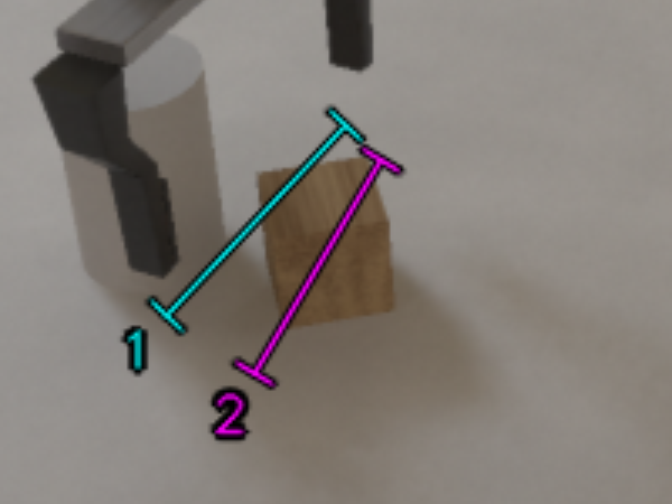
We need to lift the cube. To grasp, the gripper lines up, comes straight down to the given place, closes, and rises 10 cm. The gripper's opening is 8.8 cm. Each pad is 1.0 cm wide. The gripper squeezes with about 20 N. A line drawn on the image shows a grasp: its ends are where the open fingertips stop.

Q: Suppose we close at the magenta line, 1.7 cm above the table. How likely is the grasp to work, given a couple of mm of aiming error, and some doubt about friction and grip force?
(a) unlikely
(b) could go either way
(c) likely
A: c
